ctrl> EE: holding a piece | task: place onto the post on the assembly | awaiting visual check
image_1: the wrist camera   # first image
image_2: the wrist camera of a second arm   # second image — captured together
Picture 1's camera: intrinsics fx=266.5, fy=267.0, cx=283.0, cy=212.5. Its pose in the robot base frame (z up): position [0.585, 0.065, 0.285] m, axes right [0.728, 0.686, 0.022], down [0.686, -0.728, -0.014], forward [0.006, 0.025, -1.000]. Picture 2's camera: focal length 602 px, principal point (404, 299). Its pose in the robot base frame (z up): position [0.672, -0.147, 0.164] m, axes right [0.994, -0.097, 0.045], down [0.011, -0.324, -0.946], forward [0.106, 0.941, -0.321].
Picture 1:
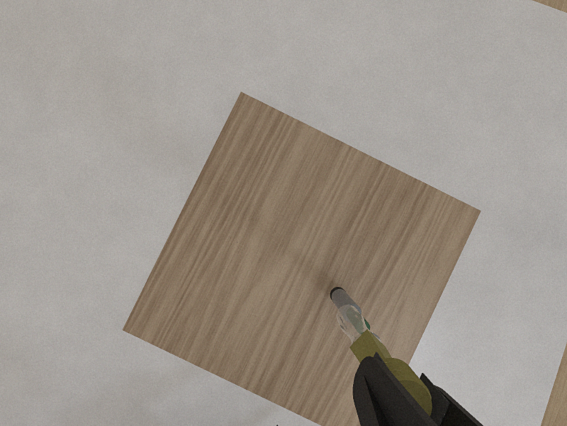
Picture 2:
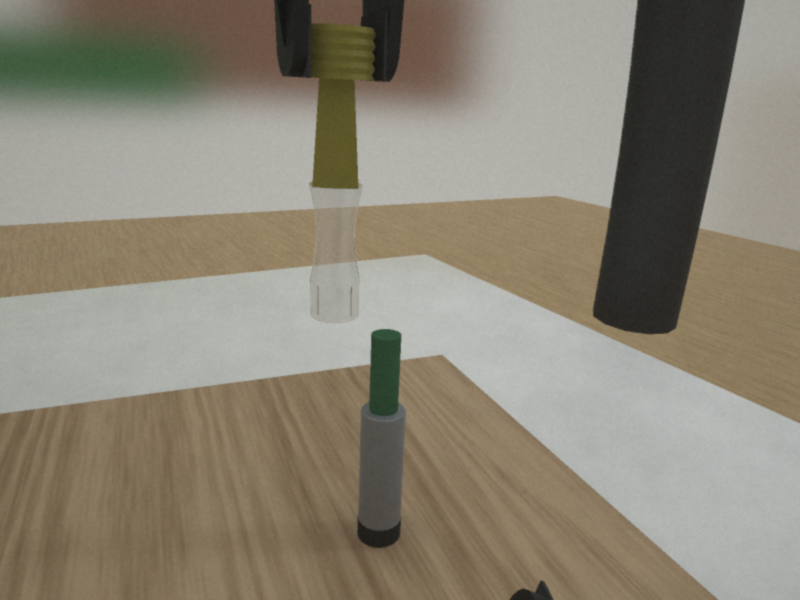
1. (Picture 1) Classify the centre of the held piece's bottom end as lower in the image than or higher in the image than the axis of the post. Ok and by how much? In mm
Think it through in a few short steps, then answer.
Leading end at (347, 315), post at (363, 327)
Gap along the axis ≈ 7.6 mm
Pushed straight on, it lands at (344, 312)
Its miss has a component of 15.8 px toward the top of the picture
Scale that way ≈ 1.34 px/mm
Offset = 15.8 / 1.34 = 11.8 mm
=> 11.8 mm higher
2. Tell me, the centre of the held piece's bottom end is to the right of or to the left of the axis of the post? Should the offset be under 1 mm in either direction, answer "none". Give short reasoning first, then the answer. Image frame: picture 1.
Leading end at (347, 315), post at (363, 327)
Gap along the axis ≈ 7.6 mm
Pushed straight on, it lands at (344, 312)
Its miss has a component of 18.2 px left
Scale that way ≈ 1.32 px/mm
Offset = 18.2 / 1.32 = 13.8 mm
=> Left
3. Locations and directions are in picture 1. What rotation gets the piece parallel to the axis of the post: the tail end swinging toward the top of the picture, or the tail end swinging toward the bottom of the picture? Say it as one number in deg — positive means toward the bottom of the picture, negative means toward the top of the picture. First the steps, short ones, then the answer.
Leading end at (347, 315)
50 mm back along its center line: (370, 352)
If it were straight, that would be at (372, 350)
The difference has a component of 1.7 px toward the bottom of the picture
At about 1.88 px/mm, that's 1.7 / 1.88 = 0.9 mm
Its tail end leans asin(0.9 / 50) = 1° that way, so its leading end points toward the top of the picture
=> -1
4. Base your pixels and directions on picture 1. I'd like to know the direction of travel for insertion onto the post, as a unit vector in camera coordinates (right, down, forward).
[-0.02, 0.01, 1.00]
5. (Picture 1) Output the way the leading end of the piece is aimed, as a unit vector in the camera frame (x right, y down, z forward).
[-0.01, 0.00, 1.00]
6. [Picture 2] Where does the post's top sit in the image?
(386, 334)
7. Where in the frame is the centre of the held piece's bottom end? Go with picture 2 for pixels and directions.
(334, 314)
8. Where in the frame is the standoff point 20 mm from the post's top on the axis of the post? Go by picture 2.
(388, 279)
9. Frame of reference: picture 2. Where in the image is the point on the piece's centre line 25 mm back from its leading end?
(335, 243)
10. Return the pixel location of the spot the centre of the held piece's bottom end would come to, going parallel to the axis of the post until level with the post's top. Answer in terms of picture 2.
(334, 335)
